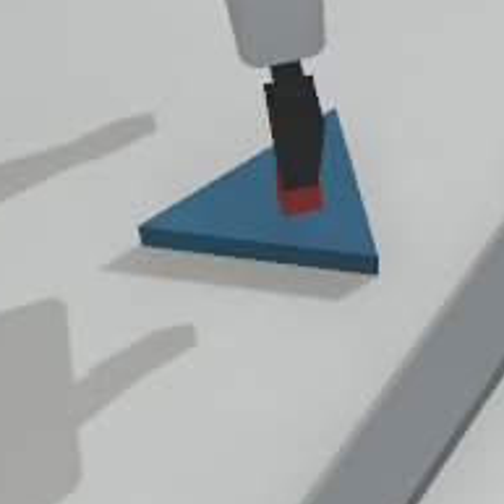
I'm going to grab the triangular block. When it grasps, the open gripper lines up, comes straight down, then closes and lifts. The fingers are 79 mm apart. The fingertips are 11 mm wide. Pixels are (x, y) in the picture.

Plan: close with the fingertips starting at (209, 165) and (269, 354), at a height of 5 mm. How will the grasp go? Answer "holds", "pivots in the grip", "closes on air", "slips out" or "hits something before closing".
holds
